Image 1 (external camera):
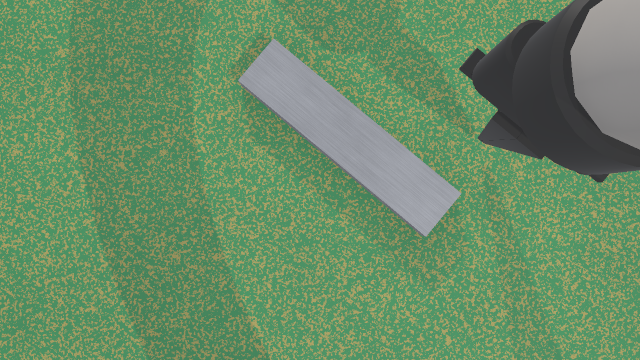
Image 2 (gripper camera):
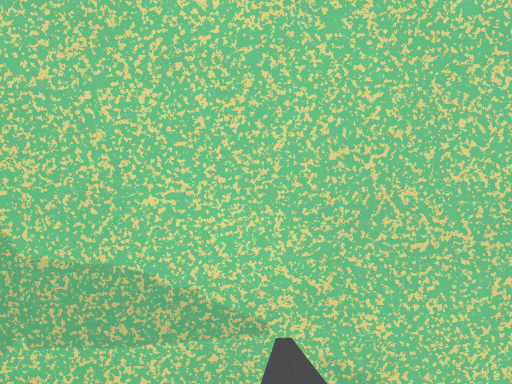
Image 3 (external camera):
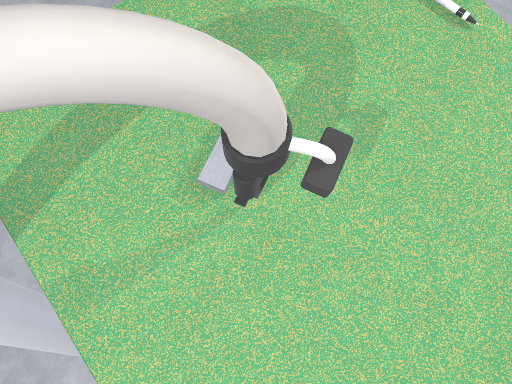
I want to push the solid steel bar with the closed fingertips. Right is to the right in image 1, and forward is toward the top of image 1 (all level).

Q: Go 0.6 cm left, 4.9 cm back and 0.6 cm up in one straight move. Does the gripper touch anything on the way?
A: No
